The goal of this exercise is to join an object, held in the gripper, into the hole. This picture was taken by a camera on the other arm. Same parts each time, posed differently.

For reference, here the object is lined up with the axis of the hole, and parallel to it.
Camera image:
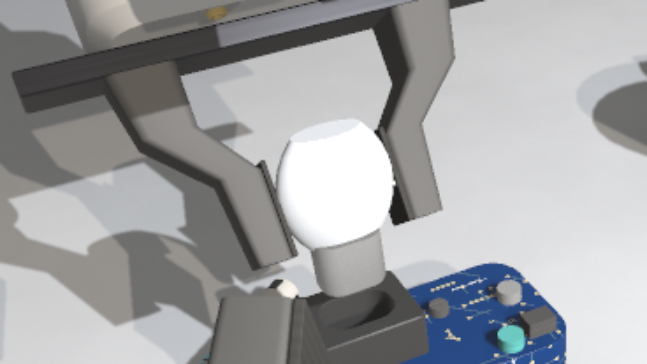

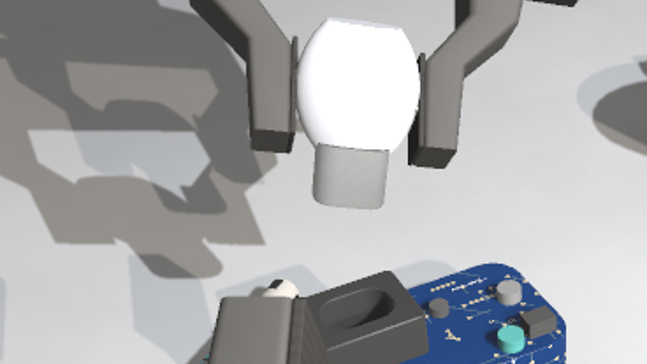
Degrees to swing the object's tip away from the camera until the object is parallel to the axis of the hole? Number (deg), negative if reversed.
12

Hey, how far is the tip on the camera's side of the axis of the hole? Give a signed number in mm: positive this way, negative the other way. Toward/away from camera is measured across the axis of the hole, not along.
-5.0

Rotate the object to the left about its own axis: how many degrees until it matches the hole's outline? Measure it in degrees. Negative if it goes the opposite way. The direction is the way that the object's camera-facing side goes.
-16
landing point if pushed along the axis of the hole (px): (363, 296)

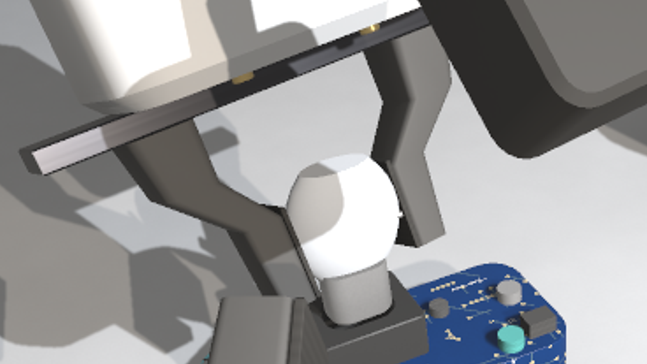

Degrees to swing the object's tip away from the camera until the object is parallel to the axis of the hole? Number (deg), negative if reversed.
0

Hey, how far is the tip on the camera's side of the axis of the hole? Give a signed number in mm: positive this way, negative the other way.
-0.2

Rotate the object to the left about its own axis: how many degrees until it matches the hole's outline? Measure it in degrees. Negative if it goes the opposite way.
0
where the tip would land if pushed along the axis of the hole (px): (359, 307)

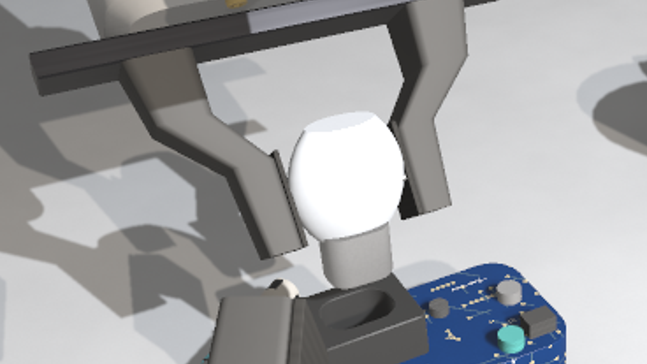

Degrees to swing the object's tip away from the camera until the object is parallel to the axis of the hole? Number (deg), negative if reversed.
0

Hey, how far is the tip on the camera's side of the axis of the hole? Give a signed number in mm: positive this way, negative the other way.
-1.9

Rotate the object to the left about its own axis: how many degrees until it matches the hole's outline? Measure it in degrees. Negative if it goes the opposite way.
0
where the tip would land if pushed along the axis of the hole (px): (363, 302)

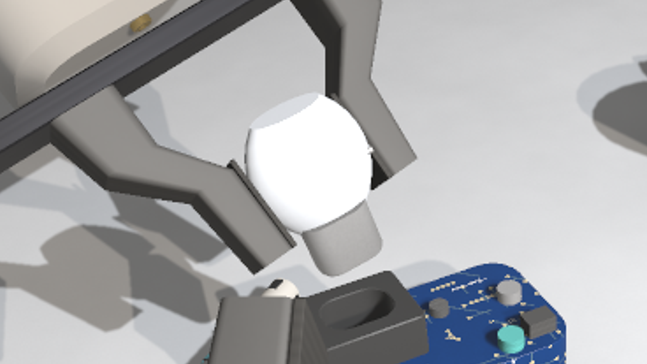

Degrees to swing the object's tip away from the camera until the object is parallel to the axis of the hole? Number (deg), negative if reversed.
-3

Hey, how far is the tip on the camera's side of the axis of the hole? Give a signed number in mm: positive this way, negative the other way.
2.3

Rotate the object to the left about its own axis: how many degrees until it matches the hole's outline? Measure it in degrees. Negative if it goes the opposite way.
1
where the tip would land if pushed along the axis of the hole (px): (359, 312)

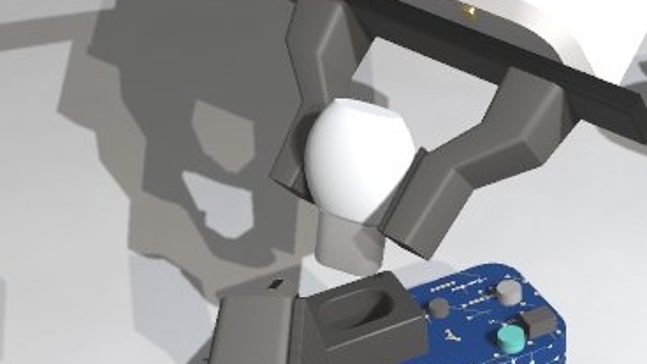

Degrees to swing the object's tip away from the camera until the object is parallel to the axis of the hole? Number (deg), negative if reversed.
6

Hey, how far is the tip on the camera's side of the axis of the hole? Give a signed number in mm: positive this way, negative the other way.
-9.9

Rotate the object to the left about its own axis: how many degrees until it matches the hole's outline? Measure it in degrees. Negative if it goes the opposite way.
-44
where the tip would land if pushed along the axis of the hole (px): (352, 288)

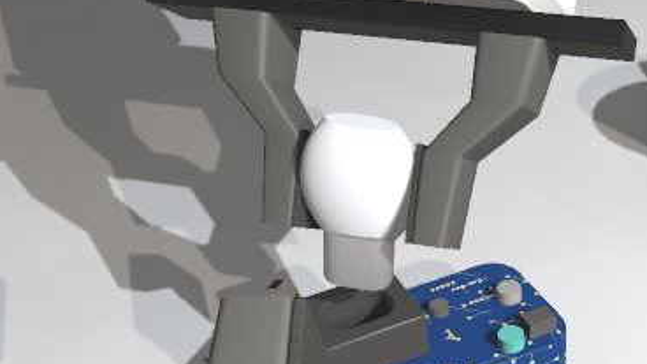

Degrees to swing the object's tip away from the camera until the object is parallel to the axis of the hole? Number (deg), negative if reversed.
2

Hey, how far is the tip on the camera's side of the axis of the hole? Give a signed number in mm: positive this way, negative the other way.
1.2

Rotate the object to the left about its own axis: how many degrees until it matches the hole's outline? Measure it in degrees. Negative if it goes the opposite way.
-34
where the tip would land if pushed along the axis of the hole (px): (364, 309)

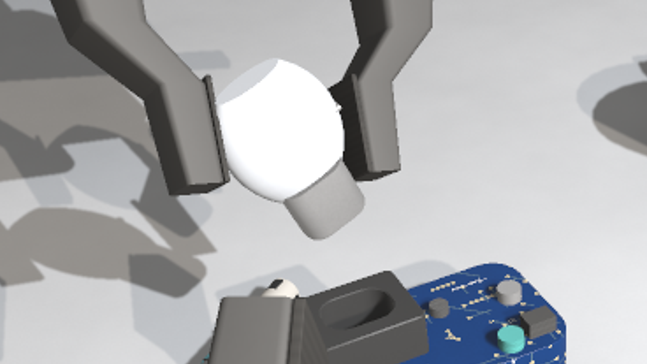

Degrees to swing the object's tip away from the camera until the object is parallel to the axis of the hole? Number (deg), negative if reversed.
-7

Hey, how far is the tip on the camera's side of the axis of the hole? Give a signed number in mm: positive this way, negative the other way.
-5.5

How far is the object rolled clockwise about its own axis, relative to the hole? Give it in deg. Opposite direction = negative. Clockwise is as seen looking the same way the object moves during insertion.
-5
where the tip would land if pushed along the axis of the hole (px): (349, 297)
